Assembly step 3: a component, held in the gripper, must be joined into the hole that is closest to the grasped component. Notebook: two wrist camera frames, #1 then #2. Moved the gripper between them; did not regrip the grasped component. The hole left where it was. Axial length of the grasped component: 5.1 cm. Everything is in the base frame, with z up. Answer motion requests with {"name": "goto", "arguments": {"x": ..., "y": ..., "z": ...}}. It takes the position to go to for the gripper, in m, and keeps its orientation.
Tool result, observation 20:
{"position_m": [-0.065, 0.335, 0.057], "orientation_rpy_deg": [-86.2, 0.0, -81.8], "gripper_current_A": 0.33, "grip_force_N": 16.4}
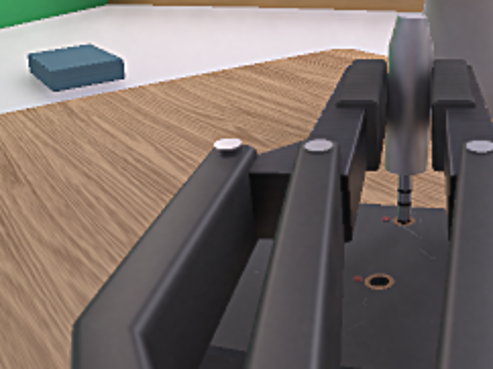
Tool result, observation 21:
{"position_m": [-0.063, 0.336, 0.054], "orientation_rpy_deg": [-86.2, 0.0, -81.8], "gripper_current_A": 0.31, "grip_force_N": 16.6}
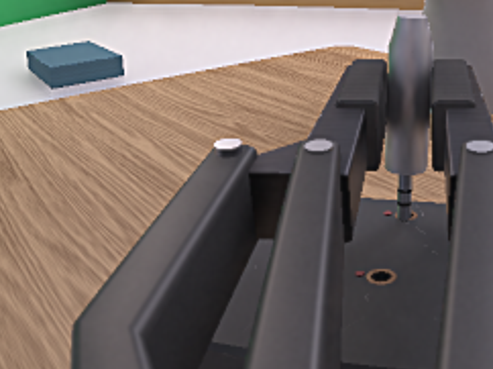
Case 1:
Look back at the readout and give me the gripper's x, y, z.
[-0.063, 0.336, 0.054]
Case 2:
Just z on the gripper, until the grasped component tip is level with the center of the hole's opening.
{"name": "goto", "arguments": {"x": -0.063, "y": 0.336, "z": 0.054}}
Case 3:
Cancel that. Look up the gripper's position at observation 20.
[-0.065, 0.335, 0.057]
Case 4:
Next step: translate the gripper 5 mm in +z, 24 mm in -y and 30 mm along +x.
{"name": "goto", "arguments": {"x": -0.033, "y": 0.312, "z": 0.059}}
